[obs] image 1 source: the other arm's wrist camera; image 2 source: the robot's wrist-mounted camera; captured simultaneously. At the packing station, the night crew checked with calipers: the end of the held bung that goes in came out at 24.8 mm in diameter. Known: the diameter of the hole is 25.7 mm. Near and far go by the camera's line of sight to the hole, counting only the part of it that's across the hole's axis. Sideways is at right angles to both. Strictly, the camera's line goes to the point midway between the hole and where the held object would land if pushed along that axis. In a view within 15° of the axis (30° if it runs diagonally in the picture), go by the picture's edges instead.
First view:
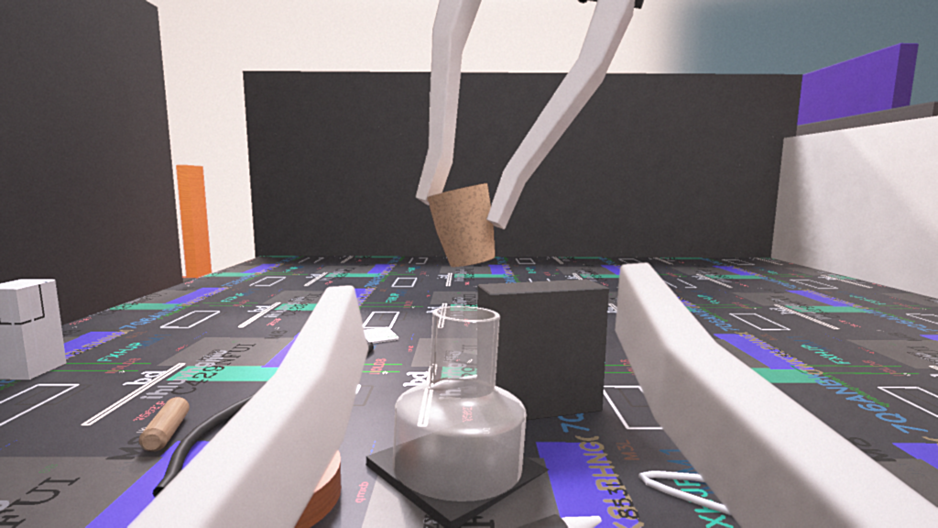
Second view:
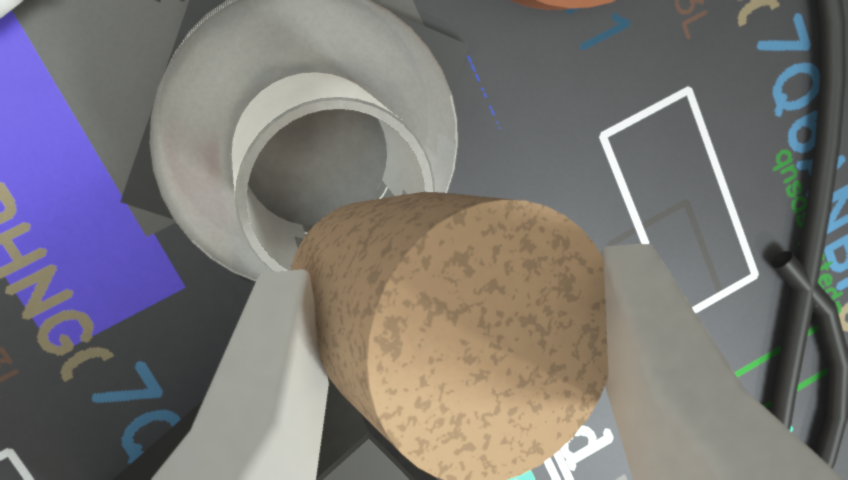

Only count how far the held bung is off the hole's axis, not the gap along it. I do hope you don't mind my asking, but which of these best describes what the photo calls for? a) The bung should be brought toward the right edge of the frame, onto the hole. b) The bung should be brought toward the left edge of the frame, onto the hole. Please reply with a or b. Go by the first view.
b
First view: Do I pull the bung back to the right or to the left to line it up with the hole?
left
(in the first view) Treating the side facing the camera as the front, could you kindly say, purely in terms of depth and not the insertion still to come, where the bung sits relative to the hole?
Behind it
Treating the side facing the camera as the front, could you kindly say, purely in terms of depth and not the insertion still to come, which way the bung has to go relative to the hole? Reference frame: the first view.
Toward the front
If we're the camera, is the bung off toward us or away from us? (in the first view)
away from us
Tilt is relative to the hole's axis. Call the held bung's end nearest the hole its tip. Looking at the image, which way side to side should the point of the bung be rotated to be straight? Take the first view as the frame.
Left
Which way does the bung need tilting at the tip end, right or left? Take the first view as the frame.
Left
